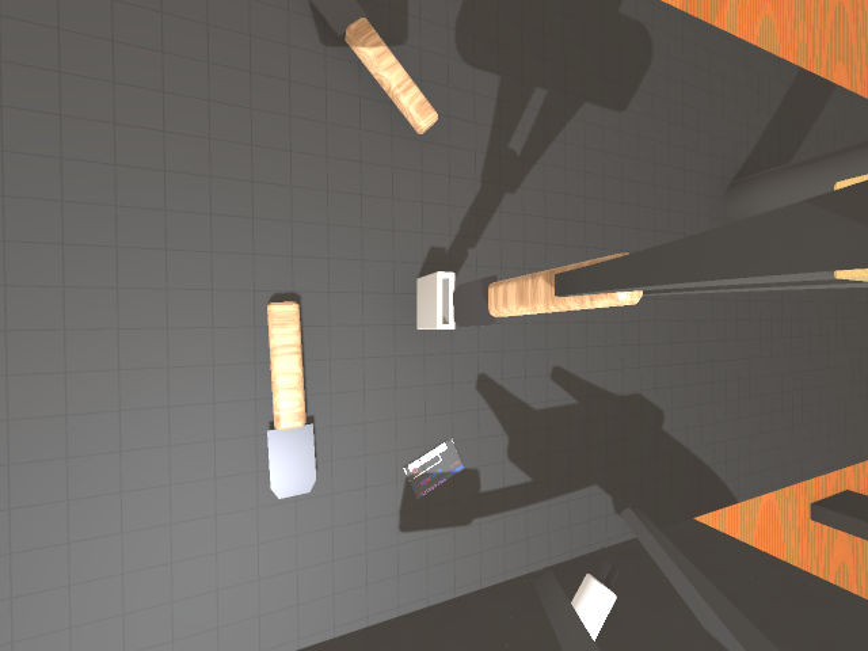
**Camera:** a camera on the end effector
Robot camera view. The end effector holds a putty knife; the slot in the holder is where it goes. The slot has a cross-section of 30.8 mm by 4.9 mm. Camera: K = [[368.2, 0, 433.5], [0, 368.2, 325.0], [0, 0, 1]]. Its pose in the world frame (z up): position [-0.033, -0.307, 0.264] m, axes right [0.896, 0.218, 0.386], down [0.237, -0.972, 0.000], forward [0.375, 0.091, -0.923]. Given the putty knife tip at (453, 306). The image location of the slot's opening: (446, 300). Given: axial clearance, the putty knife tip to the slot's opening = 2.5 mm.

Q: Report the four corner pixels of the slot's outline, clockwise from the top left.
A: (443, 277), (449, 277), (449, 323), (443, 323)
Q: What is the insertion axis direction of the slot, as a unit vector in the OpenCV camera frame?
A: [-0.39, 0.00, 0.92]
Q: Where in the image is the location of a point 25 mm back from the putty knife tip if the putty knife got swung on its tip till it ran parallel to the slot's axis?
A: (471, 304)
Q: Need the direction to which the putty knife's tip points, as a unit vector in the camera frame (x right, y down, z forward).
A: [-0.48, 0.04, 0.88]
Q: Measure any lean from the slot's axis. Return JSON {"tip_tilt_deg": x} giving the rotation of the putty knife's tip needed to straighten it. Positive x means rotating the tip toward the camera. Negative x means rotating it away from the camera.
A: {"tip_tilt_deg": -6}
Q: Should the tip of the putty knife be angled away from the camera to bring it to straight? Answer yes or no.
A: yes
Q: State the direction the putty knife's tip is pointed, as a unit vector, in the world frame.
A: [-0.09, -0.06, -0.99]
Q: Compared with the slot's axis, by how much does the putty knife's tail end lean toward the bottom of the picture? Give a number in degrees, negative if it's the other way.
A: -1
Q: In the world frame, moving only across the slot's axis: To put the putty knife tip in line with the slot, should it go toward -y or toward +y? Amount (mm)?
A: 3.0 mm +y
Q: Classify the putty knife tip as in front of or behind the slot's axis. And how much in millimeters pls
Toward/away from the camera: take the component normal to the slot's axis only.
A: 3.8 mm behind
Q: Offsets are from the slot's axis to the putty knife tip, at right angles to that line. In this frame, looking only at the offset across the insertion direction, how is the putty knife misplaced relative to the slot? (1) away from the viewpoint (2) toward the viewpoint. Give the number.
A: 1
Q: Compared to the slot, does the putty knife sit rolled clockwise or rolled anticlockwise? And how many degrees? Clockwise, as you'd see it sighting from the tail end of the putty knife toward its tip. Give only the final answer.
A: 0°
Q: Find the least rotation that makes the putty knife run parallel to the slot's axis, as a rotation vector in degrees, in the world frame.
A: [4, -5, 0]
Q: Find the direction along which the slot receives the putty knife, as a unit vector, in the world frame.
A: [0.00, 0.00, -1.00]
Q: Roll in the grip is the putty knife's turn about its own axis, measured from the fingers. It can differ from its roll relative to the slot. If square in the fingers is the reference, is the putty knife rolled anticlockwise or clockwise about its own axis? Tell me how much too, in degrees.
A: 0°
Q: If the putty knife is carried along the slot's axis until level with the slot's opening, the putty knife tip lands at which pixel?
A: (452, 307)
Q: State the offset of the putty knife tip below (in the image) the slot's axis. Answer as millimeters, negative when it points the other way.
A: 4.7
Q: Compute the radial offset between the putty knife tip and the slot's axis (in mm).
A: 6.0
